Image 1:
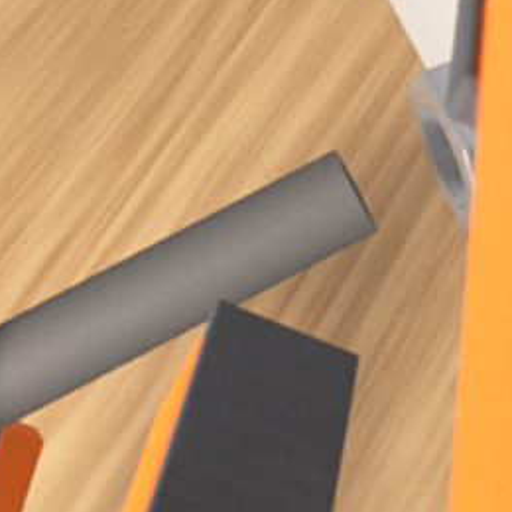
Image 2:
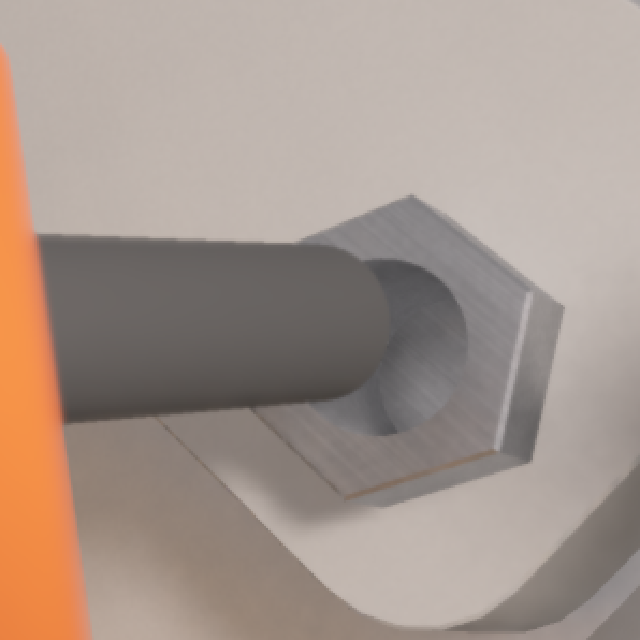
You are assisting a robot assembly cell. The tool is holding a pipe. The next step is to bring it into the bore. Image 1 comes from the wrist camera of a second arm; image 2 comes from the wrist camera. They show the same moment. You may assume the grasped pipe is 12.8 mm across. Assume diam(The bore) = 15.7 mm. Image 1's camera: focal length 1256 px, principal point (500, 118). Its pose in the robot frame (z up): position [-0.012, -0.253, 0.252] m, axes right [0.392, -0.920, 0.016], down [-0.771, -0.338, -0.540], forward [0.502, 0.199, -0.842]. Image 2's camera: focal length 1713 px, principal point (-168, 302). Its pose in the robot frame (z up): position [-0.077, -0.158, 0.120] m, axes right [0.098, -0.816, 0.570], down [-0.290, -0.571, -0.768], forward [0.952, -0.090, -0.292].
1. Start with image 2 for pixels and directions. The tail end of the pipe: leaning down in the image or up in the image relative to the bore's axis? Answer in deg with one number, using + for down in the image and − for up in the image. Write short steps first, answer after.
Leading end at (316, 322)
30 mm back along its center line: (92, 328)
If it were straight, that would be at (143, 256)
The difference has a component of 85.7 px down in the image
At about 14.63 px/mm, that's 85.7 / 14.63 = 5.9 mm
Its tail end leans asin(5.9 / 30) = 11° that way, so its leading end points up in the image
Answer: 11
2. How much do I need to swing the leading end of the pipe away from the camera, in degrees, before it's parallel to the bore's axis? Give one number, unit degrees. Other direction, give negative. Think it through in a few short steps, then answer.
Leading end at (316, 322)
30 mm back along its center line: (92, 328)
If it were straight, that would be at (143, 256)
The difference has a component of 24.9 px away from the camera
At about 12.77 px/mm, that's 24.9 / 12.77 = 1.9 mm
Its tail end leans asin(1.9 / 30) = 4° that way, so its leading end points towards the camera
Answer: 4
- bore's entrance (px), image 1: (443, 156)
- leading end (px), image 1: (356, 190)
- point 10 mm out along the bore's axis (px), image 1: (377, 183)
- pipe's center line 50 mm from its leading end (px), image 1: (25, 363)
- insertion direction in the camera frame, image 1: [0.90, -0.36, 0.25]
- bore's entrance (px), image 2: (377, 346)
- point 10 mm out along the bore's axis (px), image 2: (332, 329)
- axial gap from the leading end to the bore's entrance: 13.1 mm
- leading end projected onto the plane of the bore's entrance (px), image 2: (375, 345)
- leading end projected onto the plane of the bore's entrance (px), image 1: (442, 155)
